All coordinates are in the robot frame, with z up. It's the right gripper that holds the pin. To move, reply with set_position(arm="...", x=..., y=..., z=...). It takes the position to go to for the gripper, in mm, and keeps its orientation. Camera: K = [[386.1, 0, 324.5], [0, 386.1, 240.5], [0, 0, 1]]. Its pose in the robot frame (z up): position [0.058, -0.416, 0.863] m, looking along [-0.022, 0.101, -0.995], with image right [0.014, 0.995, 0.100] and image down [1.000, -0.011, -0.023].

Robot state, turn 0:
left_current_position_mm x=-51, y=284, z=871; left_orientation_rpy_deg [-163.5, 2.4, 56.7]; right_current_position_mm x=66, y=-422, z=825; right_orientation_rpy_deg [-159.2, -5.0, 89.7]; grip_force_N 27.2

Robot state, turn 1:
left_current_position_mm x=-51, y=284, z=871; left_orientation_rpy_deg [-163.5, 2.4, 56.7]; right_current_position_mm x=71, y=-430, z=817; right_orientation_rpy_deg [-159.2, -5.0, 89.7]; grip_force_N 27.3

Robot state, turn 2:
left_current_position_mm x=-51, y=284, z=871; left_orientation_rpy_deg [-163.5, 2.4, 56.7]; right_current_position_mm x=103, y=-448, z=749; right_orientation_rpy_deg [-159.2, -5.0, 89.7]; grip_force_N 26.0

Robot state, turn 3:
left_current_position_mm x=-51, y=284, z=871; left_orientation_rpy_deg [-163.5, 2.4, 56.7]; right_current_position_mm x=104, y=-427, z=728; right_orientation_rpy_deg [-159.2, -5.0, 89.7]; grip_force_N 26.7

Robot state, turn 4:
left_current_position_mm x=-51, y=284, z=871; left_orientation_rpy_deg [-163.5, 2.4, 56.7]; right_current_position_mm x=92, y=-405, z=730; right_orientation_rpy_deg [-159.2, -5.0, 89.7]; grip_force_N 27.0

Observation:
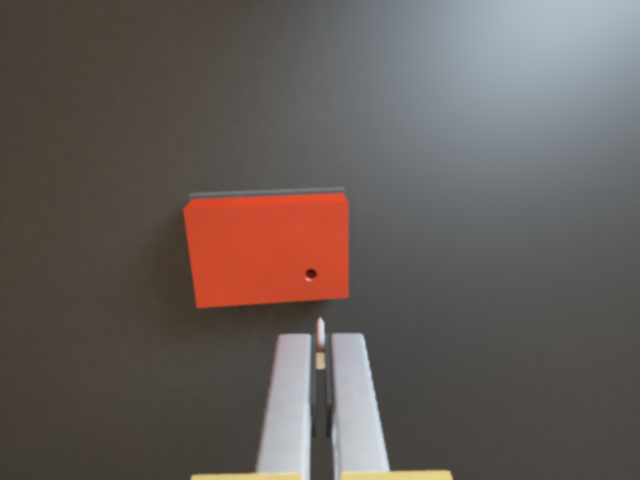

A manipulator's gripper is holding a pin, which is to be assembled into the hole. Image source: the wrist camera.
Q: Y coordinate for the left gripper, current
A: 284 mm
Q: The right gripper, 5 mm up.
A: set_position(arm="right", x=92, y=-405, z=735)
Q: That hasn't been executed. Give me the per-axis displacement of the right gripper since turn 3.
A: x=-12, y=22, z=2
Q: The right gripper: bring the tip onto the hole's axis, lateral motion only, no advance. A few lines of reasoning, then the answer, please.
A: Now at x=92, y=-405, z=730
Move by x=-4, y=-1, z=1
x: 92 - 4 = 88
y: -405 - 1 = -406
z: 730 + 1 = 731
Answer: set_position(arm="right", x=88, y=-406, z=731)
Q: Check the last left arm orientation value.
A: [-163.5, 2.4, 56.7]
